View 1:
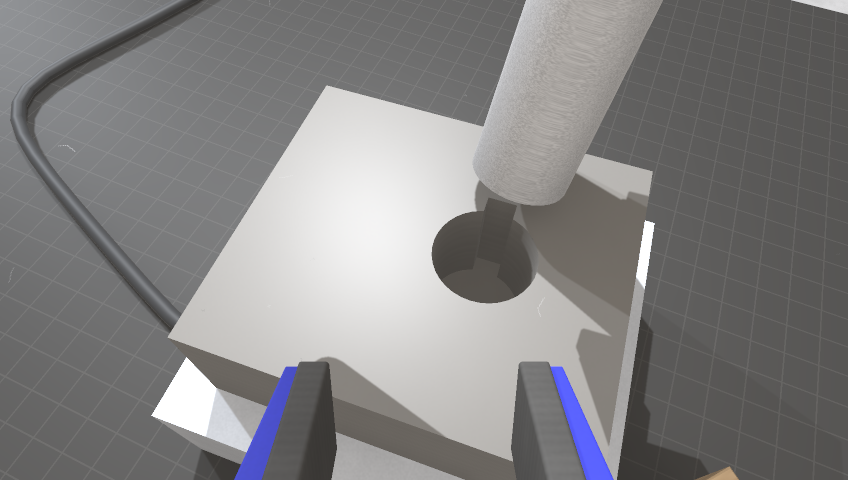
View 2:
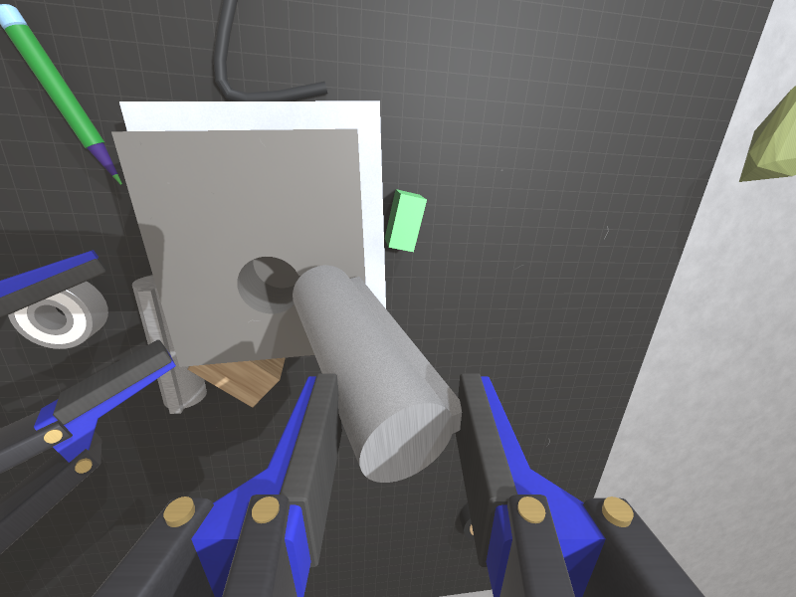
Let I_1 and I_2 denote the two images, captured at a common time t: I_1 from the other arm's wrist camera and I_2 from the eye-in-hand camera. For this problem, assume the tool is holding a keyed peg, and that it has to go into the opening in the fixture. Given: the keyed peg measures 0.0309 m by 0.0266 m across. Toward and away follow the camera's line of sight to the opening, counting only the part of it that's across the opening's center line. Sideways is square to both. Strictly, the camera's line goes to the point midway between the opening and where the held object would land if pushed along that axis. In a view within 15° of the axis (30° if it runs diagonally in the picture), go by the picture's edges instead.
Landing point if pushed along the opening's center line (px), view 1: [515, 188]
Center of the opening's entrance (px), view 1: [485, 254]
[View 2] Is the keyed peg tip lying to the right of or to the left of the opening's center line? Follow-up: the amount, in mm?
23 mm right
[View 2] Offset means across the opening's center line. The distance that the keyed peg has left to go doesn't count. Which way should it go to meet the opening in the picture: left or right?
Left
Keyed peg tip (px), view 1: [519, 172]
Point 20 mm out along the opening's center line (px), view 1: [494, 210]
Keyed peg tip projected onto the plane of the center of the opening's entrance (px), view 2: [323, 287]
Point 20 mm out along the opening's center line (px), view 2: [261, 304]
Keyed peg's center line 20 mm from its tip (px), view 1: [546, 109]
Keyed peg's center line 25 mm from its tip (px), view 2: [339, 321]
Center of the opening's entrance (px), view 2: [269, 286]
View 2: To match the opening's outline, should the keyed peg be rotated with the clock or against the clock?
with
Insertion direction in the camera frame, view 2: [-0.15, -0.38, 0.91]
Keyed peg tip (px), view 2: [323, 292]
